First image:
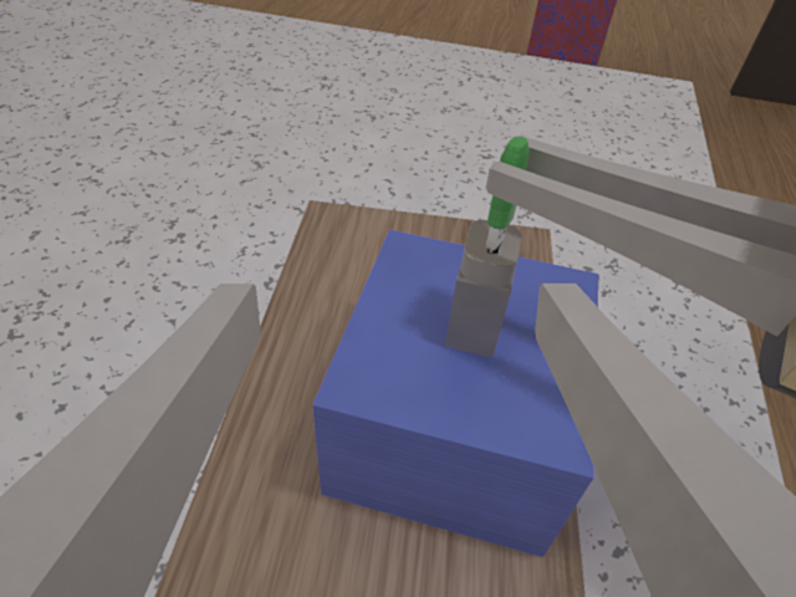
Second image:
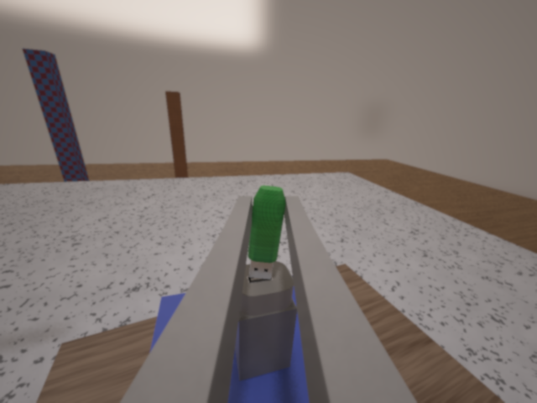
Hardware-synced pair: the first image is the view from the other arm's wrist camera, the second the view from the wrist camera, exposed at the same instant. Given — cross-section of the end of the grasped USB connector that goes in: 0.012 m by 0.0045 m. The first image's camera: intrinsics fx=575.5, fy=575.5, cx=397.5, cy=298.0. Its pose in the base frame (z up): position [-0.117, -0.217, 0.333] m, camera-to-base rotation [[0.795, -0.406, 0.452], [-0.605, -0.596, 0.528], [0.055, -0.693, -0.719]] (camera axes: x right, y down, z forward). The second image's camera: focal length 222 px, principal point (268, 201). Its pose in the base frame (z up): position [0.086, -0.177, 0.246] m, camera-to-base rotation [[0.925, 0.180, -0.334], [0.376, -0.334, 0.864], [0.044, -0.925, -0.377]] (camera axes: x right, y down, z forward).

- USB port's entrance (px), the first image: (494, 245)
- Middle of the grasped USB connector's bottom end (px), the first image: (495, 242)
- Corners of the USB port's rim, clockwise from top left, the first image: (491, 235), (501, 237), (498, 254), (487, 252)
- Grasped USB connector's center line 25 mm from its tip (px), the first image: (505, 195)
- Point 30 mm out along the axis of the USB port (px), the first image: (506, 191)
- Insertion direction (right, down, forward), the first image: [-0.05, 0.69, 0.72]
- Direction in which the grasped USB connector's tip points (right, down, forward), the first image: [-0.07, 0.75, 0.66]
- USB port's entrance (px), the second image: (259, 277)
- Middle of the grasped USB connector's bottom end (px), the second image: (260, 275)
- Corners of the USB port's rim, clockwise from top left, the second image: (247, 276), (269, 273), (272, 279), (249, 283)
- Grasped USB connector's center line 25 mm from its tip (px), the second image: (265, 235)
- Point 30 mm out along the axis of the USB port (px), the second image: (261, 229)
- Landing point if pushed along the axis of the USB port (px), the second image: (259, 277)
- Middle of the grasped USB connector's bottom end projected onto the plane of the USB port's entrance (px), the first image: (494, 245)

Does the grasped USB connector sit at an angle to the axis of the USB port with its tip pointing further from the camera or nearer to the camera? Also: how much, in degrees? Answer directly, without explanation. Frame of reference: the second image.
1° nearer

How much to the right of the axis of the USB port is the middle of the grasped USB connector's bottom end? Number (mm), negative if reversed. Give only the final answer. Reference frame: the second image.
0.0

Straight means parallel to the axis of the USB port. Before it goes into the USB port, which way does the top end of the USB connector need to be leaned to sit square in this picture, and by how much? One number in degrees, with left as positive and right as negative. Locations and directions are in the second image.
4°

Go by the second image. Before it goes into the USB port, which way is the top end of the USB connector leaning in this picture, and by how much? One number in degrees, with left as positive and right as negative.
-4°

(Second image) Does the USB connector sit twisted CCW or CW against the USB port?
It sits twisted 16° CW.

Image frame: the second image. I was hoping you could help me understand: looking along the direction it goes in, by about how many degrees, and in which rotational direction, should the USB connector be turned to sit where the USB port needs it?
16° counterclockwise

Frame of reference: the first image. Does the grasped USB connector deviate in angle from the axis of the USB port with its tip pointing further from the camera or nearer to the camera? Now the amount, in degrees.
5° nearer

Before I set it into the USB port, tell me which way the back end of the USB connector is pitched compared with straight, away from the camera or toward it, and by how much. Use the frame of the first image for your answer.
Away from the camera by 5°
